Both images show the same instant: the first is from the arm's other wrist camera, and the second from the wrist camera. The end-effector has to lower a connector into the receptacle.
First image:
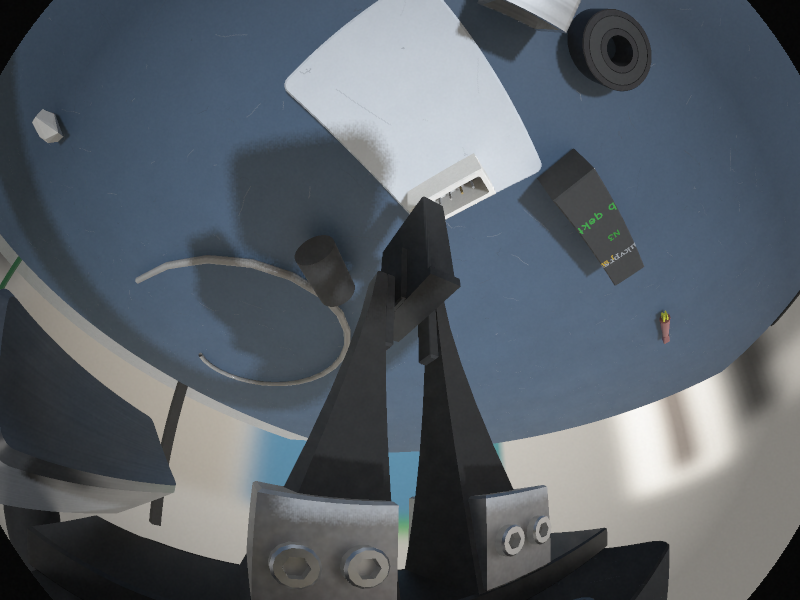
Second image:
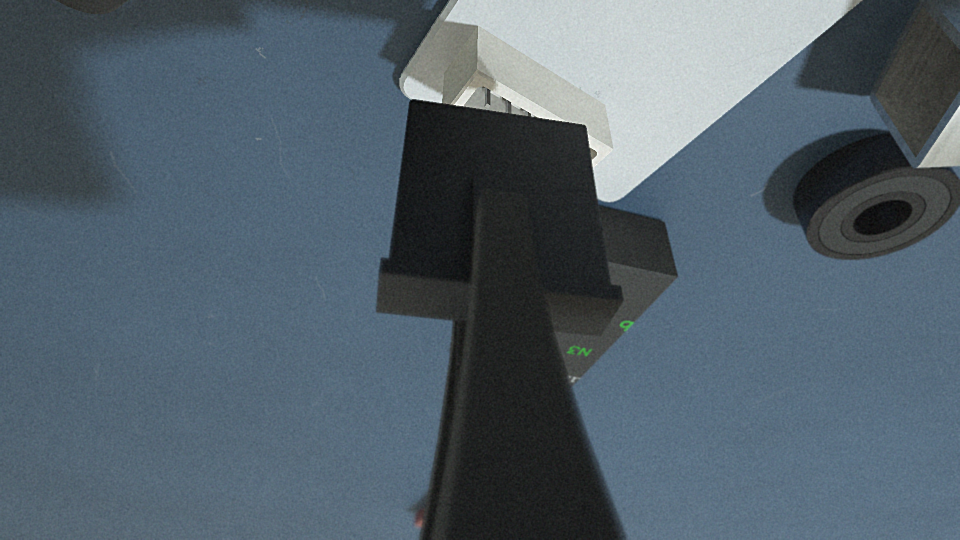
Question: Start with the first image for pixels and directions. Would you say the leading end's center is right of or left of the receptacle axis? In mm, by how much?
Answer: 13.6 mm left
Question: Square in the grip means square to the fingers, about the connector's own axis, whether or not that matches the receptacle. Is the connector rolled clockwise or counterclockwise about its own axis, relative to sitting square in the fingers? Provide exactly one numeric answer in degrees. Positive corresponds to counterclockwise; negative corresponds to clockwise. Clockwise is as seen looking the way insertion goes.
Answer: 0.0
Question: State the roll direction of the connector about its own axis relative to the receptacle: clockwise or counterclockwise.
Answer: Counterclockwise
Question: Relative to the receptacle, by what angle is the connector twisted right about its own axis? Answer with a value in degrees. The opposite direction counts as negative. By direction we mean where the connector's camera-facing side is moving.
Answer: -23.6
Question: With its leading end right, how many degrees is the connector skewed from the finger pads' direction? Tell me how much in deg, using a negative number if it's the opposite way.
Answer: 0.0
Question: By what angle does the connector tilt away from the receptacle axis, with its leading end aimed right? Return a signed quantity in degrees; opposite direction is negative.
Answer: 0.0
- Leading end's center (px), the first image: (410, 230)
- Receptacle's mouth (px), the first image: (451, 201)
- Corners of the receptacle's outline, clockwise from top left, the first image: (414, 211), (479, 175), (489, 192), (426, 225)
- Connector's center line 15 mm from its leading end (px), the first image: (411, 267)
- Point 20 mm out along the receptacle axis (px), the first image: (460, 241)
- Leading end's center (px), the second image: (495, 130)
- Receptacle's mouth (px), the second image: (529, 135)
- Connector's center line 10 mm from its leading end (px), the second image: (495, 181)
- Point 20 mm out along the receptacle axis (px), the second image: (535, 224)
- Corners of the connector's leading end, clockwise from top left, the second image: (409, 96), (587, 123), (572, 160), (405, 136)
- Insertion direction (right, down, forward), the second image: [0.02, -0.79, 0.61]
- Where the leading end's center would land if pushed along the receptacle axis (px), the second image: (494, 71)
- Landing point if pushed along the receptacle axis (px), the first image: (410, 204)
